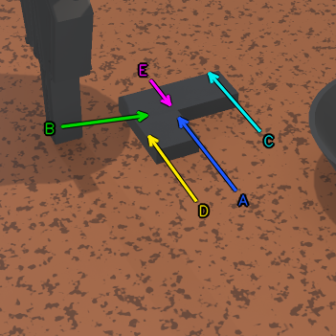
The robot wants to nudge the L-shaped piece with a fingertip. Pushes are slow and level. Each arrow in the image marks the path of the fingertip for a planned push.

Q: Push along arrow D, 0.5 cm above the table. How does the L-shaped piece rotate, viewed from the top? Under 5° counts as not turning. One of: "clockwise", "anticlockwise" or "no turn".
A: clockwise
